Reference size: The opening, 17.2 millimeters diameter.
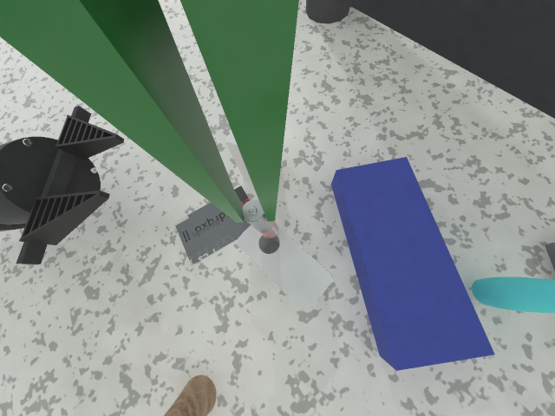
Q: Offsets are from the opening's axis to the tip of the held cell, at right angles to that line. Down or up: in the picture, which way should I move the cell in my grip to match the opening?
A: down
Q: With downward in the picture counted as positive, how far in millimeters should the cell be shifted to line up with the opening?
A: +10.6 mm
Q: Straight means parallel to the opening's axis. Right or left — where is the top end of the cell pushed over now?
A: It is pushed over to the left.
